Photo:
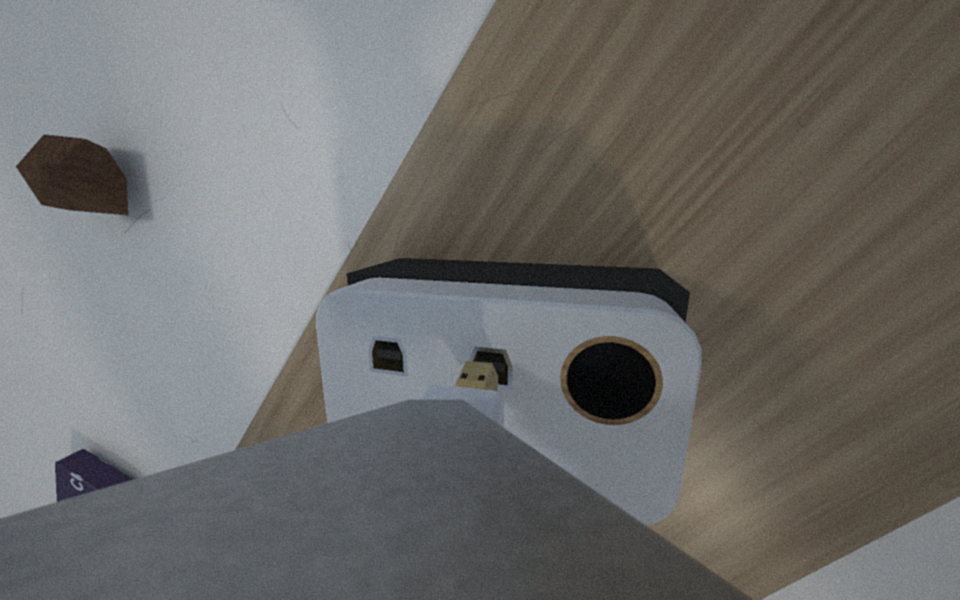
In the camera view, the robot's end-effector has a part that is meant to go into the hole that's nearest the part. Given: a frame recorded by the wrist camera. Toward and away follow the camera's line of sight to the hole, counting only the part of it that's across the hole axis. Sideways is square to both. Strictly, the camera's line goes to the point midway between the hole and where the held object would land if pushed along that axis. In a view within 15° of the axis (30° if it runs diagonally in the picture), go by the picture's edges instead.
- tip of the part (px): x=479, y=375
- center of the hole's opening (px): x=489, y=367
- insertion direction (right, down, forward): [0.26, -0.24, 0.94]
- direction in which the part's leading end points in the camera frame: [0.22, -0.38, 0.90]
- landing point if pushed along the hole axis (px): x=484, y=367
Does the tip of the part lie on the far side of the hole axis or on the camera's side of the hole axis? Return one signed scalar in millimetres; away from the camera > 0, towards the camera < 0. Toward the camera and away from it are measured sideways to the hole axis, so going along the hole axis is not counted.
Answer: 0.6
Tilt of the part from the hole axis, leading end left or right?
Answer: left
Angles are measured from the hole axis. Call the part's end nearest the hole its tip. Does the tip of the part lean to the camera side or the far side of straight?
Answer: It leans to the camera side, by 6°.
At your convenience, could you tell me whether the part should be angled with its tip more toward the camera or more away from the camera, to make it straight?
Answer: Away
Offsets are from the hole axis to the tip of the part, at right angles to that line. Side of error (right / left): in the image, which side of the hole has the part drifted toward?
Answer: Left
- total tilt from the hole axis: 9°
